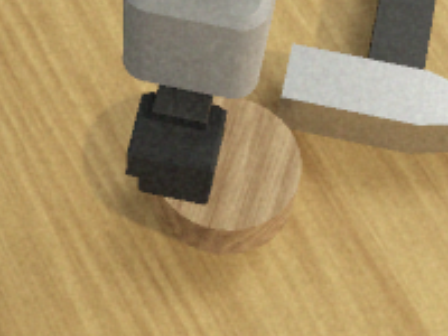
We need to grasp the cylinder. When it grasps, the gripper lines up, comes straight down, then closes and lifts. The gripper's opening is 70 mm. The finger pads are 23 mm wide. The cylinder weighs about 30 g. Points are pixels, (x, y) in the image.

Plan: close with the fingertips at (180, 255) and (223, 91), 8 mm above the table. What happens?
It's held firmly, and lifts cleanly.
